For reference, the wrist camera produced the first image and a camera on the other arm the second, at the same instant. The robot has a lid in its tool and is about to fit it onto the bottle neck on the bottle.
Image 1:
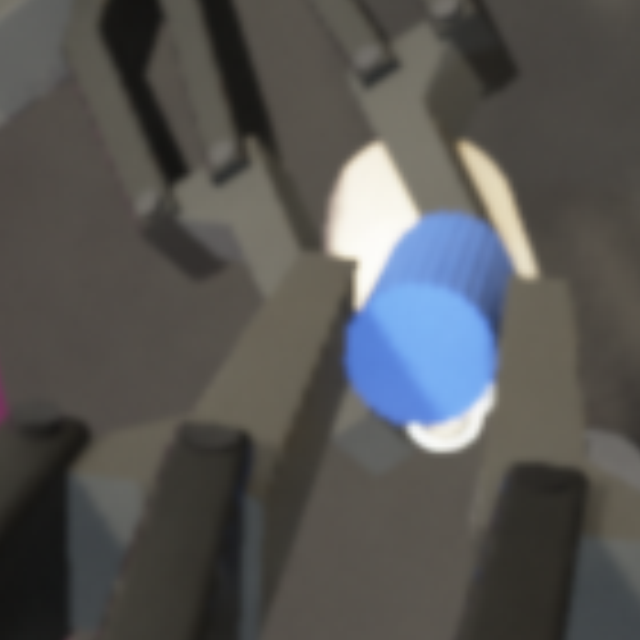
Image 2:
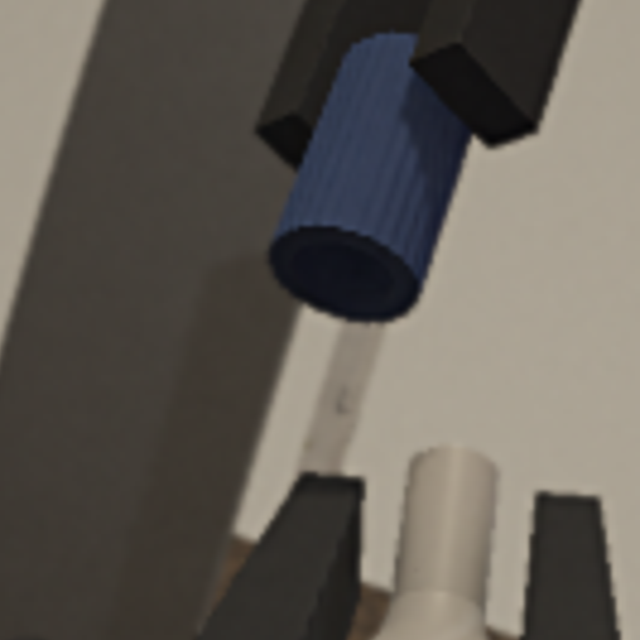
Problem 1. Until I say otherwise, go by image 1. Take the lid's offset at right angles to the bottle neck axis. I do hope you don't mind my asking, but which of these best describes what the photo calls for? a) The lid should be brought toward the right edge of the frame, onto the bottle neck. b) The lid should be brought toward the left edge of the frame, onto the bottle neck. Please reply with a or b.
b
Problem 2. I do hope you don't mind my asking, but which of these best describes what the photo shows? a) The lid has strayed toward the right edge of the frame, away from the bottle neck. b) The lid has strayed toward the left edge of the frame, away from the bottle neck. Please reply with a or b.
a
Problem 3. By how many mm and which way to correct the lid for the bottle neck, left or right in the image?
3.3 mm left
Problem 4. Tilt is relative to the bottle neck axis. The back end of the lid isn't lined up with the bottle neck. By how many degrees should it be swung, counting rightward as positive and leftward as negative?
+9.5°
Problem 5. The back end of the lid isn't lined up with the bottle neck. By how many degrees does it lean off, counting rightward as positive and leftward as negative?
-9.5°
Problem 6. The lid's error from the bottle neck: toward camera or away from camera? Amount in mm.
Toward camera, 23.3 mm.
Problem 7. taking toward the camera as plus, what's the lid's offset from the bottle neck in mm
+23.3 mm
